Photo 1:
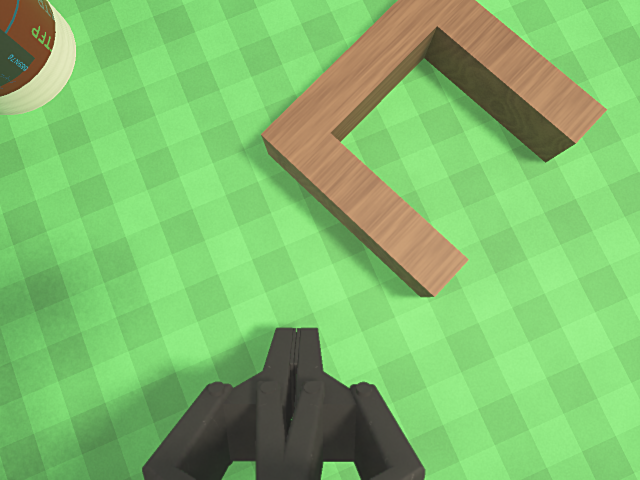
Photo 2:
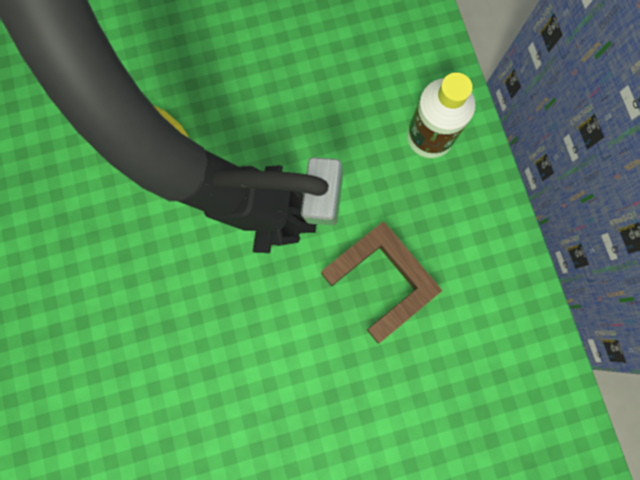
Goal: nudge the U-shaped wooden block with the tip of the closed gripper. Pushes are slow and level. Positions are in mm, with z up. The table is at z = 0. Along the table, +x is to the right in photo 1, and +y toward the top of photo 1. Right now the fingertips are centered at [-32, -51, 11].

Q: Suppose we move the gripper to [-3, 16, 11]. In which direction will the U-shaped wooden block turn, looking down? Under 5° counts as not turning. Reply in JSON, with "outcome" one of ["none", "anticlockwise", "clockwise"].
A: {"outcome": "none"}
